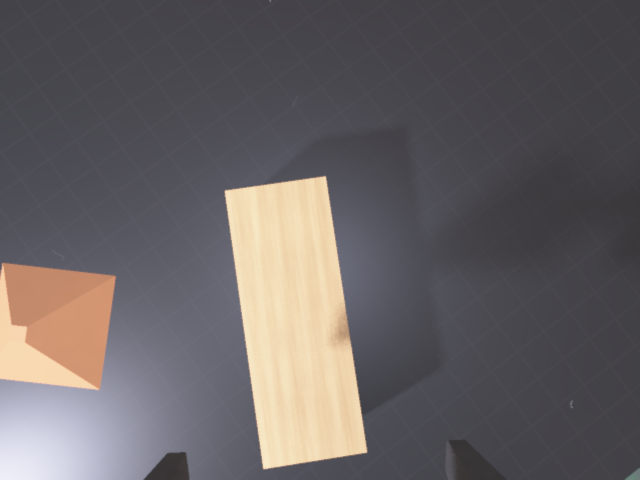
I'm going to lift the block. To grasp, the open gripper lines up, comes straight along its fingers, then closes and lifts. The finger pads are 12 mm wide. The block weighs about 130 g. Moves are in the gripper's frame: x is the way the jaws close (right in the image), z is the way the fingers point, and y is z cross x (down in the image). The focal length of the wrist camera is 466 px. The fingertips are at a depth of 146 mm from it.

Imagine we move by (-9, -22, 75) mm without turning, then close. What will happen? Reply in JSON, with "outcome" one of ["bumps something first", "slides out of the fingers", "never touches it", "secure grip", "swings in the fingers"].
{"outcome": "secure grip"}

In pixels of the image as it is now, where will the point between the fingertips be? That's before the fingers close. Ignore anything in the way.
(292, 299)

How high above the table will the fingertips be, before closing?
31 mm

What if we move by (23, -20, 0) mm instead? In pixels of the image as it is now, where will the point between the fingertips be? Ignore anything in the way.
(390, 402)

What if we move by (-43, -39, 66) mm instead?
(208, 271)
